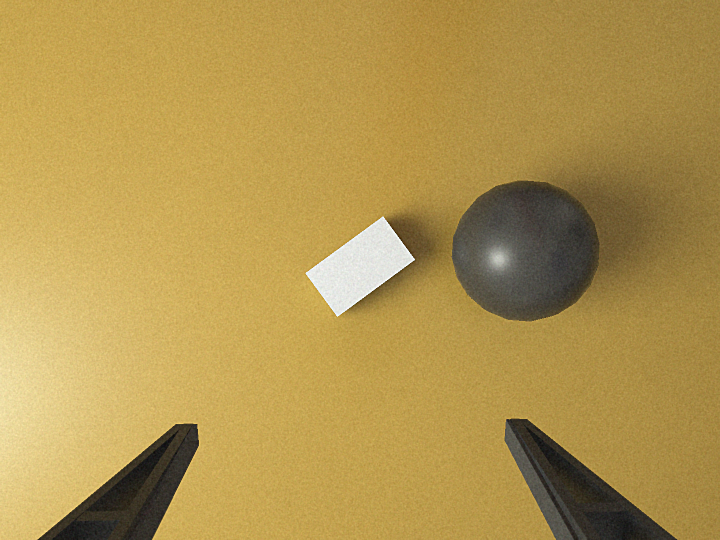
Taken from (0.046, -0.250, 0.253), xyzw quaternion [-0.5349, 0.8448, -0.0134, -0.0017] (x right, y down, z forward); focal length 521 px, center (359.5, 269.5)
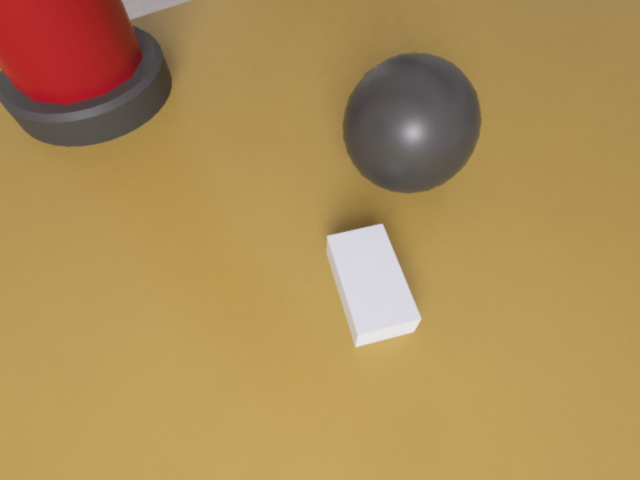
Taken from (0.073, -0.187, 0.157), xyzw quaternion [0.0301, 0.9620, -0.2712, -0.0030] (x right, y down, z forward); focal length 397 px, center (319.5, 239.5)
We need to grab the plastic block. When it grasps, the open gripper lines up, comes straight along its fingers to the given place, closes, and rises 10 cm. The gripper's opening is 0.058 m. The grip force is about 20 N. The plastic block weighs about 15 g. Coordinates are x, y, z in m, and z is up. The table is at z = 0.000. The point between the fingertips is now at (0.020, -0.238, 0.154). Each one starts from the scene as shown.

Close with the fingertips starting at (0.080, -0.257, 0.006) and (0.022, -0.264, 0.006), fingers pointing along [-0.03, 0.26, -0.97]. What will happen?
It's held firmly, and lifts cleanly.

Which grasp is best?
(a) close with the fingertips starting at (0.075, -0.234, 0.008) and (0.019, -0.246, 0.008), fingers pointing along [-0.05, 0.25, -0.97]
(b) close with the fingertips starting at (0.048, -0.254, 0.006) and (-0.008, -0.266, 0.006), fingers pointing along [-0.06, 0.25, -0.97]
(a)

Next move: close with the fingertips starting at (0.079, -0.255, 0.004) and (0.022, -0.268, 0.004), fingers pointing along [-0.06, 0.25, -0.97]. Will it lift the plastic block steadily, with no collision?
Yes.

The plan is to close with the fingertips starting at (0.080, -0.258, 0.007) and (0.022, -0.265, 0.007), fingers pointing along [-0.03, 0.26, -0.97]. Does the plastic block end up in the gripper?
Yes.

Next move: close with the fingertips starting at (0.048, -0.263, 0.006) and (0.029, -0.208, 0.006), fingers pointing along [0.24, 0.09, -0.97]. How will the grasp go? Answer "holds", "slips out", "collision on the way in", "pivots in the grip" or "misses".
collision on the way in

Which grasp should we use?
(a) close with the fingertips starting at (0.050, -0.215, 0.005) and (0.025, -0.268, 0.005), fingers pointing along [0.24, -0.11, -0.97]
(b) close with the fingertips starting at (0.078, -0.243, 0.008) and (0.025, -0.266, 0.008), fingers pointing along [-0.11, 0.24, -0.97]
(b)

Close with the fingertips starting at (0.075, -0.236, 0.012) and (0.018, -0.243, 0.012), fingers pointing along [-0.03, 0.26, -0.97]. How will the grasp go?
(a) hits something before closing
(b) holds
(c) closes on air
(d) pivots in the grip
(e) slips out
b
